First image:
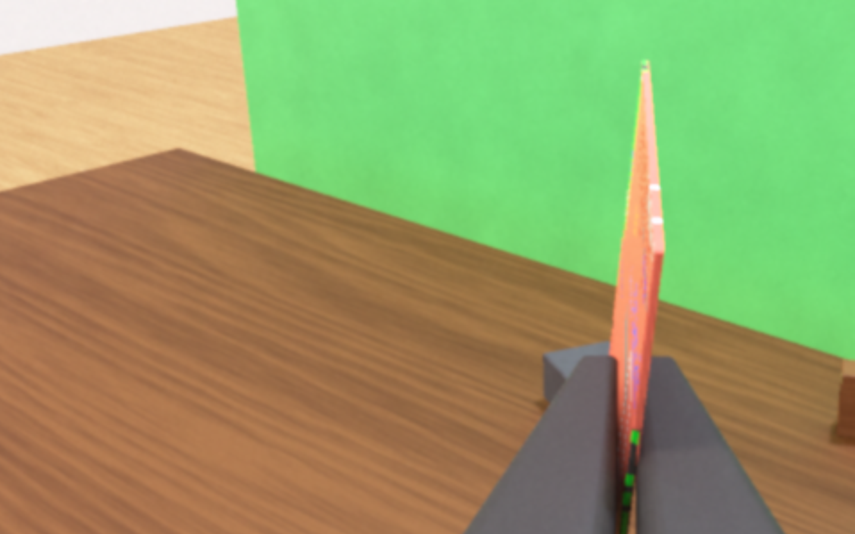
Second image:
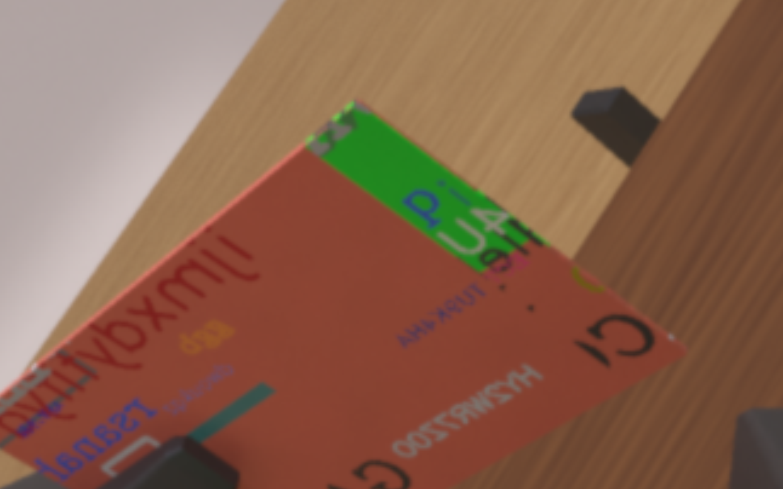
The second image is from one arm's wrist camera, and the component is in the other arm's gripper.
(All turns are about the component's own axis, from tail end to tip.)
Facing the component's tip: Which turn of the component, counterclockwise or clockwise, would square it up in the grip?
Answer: Clockwise
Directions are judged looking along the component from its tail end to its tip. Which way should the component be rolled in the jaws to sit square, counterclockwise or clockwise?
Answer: Counterclockwise
